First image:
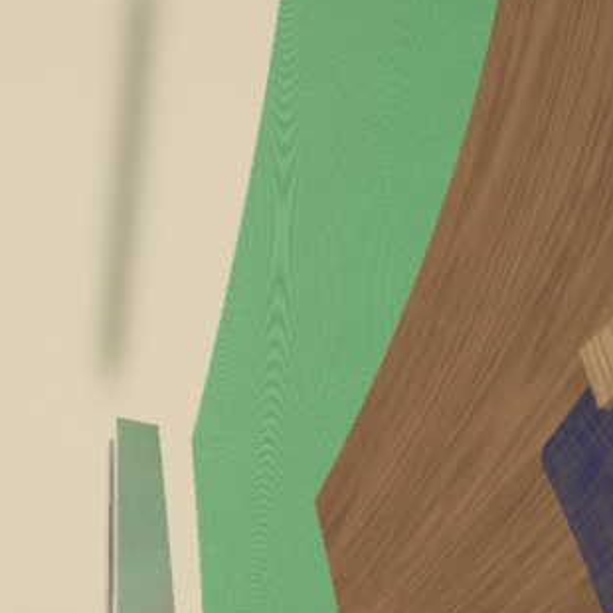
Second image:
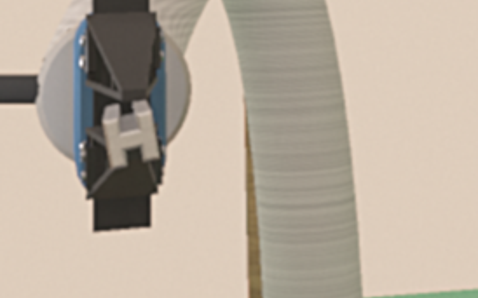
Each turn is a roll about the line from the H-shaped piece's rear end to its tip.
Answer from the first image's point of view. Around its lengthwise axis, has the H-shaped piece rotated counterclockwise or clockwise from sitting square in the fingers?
Clockwise

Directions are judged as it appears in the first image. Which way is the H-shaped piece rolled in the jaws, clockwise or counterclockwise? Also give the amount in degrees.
9.6° clockwise

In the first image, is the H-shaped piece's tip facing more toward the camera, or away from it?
Away
